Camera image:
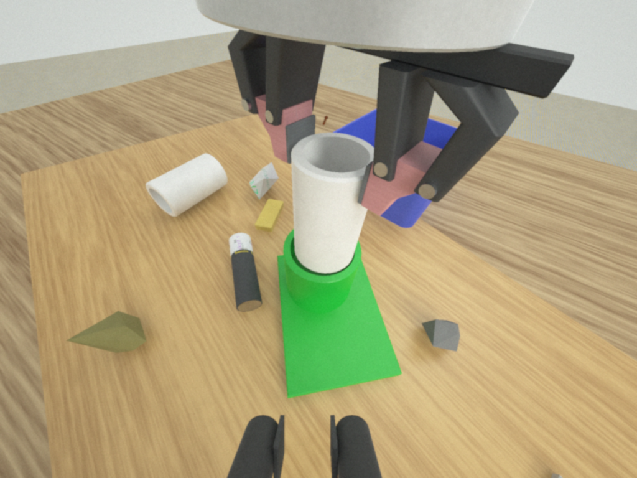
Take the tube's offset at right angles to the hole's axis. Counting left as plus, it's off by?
-1.0 mm
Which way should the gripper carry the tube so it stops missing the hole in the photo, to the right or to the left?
It should carry it to the left.
